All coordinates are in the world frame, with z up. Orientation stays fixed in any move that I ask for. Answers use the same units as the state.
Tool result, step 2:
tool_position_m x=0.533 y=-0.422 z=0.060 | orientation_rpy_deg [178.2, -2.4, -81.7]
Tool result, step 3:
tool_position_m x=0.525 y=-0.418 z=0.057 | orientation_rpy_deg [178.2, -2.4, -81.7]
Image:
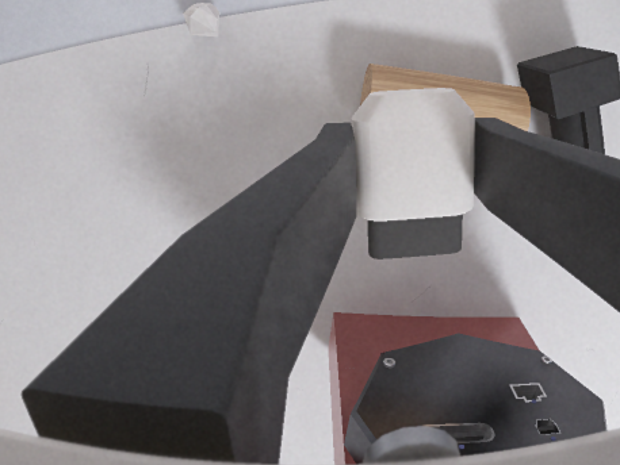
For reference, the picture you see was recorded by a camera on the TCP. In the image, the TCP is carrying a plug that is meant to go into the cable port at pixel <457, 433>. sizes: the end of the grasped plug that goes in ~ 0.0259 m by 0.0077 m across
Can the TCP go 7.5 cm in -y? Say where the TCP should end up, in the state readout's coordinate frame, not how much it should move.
x=0.525 y=-0.493 z=0.057
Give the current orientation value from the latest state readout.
[178.2, -2.4, -81.7]
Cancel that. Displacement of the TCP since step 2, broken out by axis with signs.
x=-0.008 y=0.004 z=-0.003
